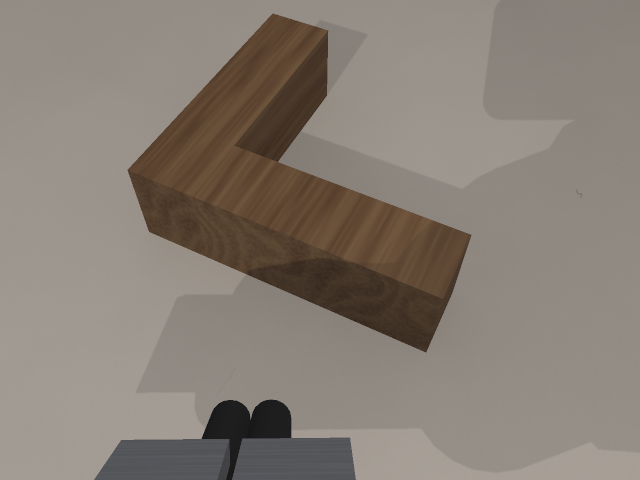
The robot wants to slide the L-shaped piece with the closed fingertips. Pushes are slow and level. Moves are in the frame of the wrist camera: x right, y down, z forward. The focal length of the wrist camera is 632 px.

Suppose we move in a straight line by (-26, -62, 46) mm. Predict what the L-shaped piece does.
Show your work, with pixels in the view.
The push goes from (251, 427) to (178, 165).
In the view, it goes mostly up.
The center of mass is at (278, 178). Projected to the push's height, it's at (278, 173).
The push's line passes left of the center of mass.
Pushing up, left of the center of mass, turns it clockwise.
Answer: It slides, and turns clockwise by about 15° (seen from above).

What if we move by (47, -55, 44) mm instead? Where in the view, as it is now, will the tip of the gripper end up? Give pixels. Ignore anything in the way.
(432, 189)
